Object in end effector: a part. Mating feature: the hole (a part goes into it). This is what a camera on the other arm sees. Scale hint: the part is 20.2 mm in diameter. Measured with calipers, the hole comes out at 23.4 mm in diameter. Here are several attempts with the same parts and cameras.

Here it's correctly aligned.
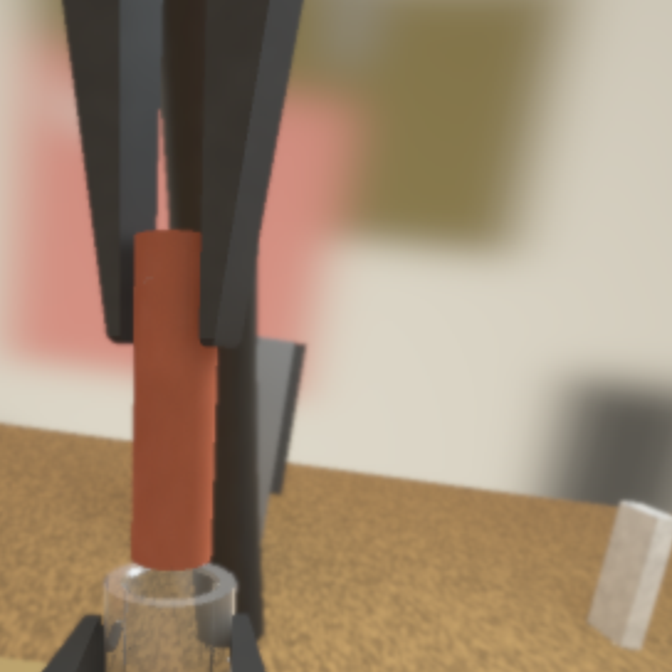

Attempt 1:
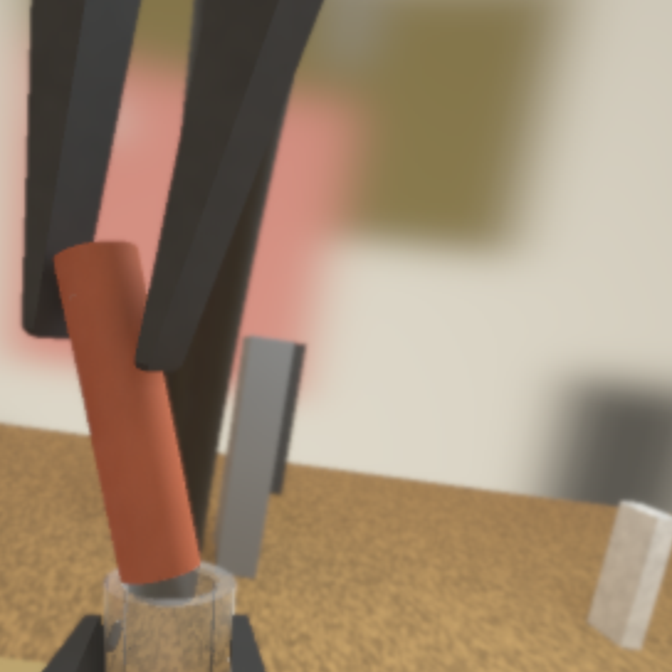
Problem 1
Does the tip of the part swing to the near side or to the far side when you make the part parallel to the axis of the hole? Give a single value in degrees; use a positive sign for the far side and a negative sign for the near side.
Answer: 6.4
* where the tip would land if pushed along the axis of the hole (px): (160, 587)

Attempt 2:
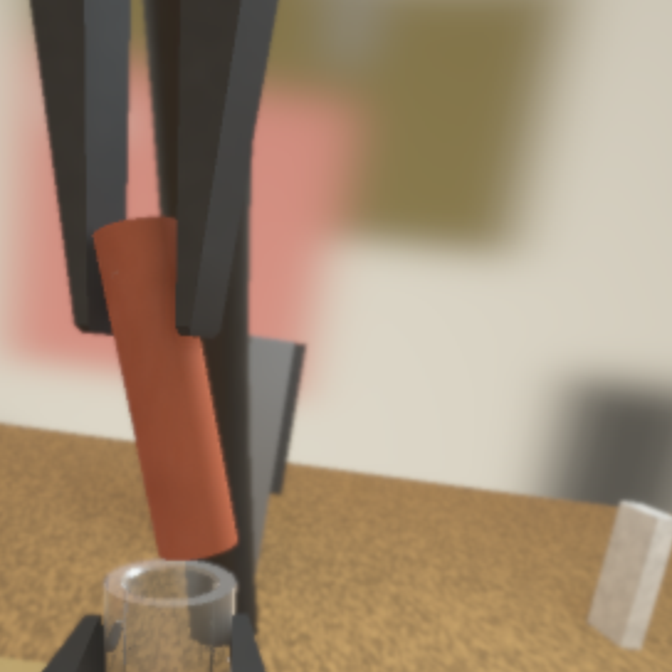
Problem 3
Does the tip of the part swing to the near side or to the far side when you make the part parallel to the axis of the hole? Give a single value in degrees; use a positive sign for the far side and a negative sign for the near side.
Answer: 2.1
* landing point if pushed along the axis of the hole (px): (197, 583)
